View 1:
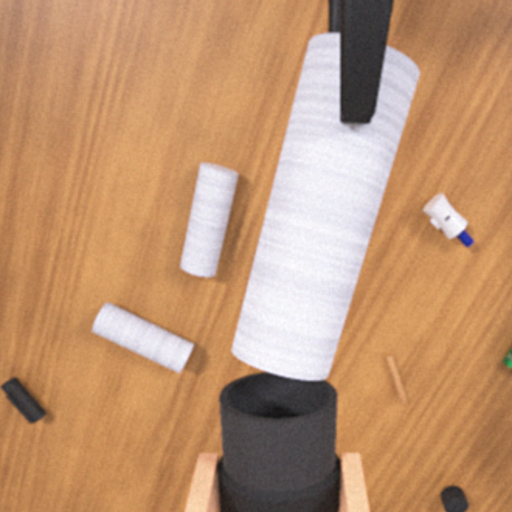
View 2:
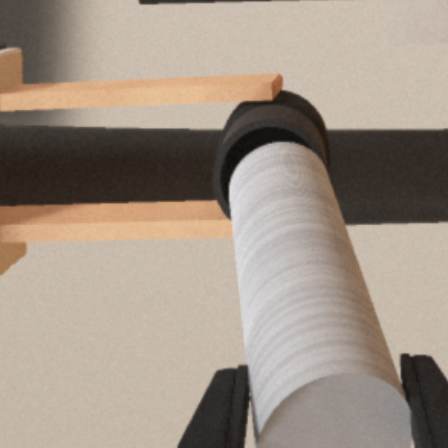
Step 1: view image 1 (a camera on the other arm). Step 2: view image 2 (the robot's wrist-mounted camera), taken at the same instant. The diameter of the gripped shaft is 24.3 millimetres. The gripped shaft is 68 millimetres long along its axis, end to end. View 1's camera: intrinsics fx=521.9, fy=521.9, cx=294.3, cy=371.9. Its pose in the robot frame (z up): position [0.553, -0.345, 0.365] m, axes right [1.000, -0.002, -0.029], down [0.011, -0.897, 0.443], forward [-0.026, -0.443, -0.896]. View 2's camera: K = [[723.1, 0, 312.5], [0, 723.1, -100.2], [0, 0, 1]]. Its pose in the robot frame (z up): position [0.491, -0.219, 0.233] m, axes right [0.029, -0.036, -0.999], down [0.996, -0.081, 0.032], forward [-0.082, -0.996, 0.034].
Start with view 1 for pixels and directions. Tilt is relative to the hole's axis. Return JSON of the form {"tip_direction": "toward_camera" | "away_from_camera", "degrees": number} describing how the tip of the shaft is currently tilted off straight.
{"tip_direction": "toward_camera", "degrees": 8.0}

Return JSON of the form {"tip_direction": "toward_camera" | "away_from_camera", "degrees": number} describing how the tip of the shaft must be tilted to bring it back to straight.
{"tip_direction": "away_from_camera", "degrees": 8.0}

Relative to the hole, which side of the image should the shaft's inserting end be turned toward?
Right

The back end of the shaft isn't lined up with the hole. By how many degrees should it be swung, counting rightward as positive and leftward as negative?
-15.7°

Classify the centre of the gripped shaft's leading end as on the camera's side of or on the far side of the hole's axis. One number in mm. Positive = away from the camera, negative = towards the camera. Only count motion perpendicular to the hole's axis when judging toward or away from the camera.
2.5
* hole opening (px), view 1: (278, 394)
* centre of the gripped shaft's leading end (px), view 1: (280, 361)
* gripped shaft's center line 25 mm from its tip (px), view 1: (308, 261)
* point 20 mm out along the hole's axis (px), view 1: (277, 315)
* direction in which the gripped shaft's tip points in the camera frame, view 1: [-0.27, 0.93, 0.25]
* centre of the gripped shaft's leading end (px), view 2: (279, 188)
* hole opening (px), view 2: (270, 177)
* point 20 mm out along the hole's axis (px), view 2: (266, 204)
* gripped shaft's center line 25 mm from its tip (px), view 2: (294, 255)
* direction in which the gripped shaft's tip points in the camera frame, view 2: [-0.17, -0.18, 0.97]
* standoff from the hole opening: 7.6 mm
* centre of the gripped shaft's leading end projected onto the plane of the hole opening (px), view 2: (280, 178)
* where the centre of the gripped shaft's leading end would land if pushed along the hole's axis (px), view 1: (280, 389)

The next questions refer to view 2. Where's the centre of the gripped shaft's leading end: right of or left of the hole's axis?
right

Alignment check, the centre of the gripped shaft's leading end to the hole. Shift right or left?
left

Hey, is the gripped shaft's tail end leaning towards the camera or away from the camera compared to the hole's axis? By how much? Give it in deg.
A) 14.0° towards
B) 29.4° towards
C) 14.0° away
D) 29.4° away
C
